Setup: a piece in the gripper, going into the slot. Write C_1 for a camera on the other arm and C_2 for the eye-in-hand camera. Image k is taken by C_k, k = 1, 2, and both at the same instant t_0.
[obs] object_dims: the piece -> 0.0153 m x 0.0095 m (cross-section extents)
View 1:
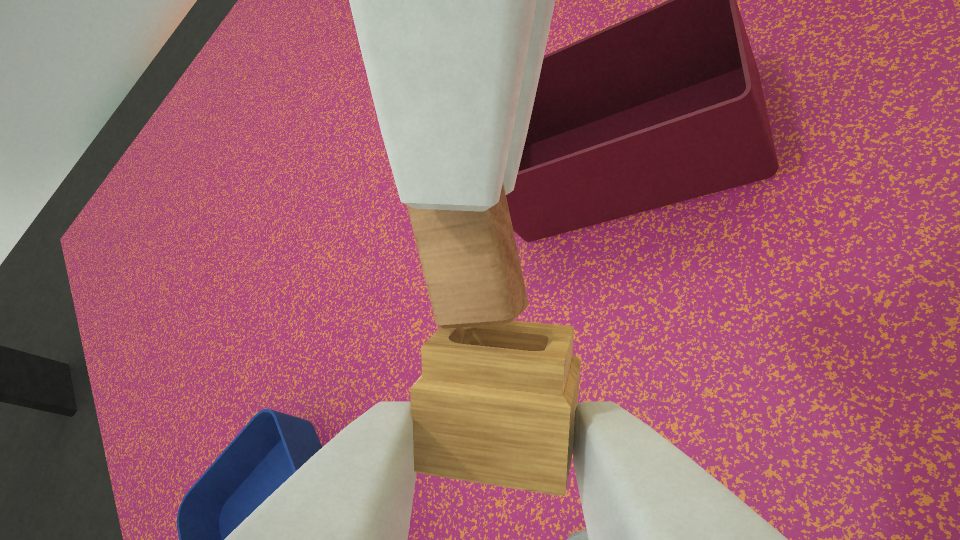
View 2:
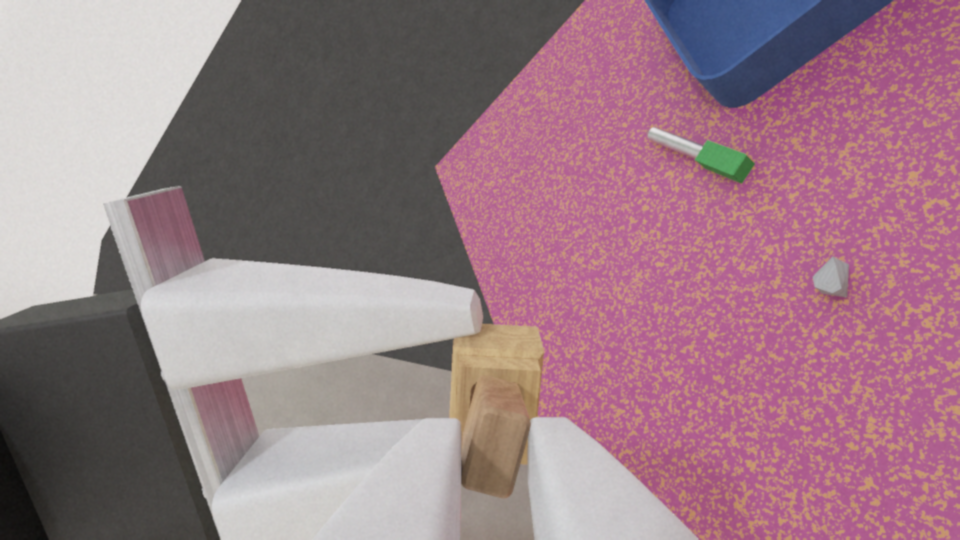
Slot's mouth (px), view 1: (502, 335)
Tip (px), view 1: (483, 318)
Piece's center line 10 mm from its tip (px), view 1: (471, 264)
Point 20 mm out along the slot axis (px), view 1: (505, 224)
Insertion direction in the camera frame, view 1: [-0.02, 0.97, 0.23]
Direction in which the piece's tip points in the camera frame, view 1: [0.22, 0.96, 0.18]
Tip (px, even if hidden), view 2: (491, 411)
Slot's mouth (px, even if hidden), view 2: (495, 416)
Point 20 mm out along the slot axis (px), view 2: (499, 470)
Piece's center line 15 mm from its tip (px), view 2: (493, 433)
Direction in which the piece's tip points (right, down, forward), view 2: [-0.01, -0.04, 1.00]
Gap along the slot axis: 3.2 mm
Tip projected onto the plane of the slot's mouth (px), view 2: (490, 404)
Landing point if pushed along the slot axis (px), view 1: (483, 336)
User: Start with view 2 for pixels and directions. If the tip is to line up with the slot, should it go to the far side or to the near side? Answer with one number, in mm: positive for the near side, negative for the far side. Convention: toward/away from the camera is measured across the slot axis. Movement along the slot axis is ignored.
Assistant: -3.3
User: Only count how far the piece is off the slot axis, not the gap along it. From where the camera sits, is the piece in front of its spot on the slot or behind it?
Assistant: in front
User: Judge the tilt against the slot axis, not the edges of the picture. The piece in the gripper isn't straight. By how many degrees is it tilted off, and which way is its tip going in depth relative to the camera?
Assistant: 14°, tip away from the camera
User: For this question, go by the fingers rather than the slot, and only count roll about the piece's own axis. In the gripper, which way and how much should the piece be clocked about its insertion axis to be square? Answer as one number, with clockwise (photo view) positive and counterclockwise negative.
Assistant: -16°
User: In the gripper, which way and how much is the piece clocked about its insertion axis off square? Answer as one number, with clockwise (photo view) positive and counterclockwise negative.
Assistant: 16°
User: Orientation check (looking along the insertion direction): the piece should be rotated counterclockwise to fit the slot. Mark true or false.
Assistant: True
